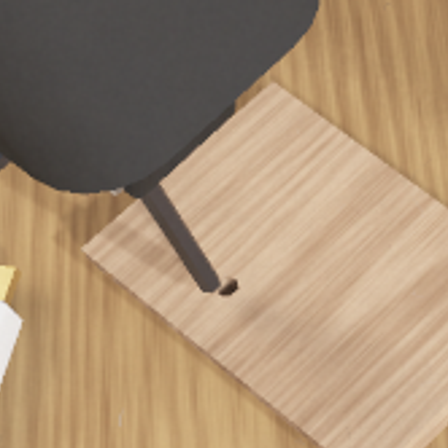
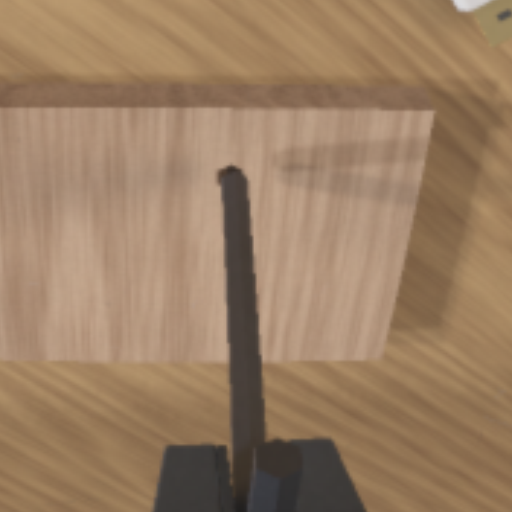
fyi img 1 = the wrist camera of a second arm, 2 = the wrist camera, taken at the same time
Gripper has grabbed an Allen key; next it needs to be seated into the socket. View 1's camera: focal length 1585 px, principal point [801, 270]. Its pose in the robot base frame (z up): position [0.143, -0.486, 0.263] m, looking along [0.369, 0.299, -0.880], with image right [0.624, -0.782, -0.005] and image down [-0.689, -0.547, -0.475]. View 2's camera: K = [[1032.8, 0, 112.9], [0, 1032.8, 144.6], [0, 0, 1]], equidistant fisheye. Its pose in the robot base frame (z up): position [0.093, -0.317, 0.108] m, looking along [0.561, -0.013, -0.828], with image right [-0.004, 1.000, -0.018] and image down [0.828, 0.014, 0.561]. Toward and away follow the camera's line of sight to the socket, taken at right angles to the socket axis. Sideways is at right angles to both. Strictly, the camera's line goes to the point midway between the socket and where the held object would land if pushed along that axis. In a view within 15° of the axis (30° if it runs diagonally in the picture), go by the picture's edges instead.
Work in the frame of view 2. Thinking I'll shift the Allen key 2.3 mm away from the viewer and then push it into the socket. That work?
No. Swing the Allen key's back end 2° to the right, pivoting on its tip. Then make that move, and push it straight in.
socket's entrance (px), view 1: [227, 286]
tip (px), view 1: [210, 284]
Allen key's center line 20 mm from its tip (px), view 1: [179, 236]
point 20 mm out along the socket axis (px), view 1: [193, 238]
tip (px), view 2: [234, 181]
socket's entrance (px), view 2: [230, 177]
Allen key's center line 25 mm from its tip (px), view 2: [241, 297]
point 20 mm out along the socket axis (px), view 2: [241, 261]
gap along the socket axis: 4.5 mm
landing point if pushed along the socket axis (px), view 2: [232, 164]
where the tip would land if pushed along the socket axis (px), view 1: [218, 294]

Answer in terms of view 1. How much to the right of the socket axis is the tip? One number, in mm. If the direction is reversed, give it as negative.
-2.3

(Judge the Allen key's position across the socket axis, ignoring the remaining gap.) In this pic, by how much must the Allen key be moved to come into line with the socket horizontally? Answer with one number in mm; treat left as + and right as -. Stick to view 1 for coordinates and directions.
-2.3 mm
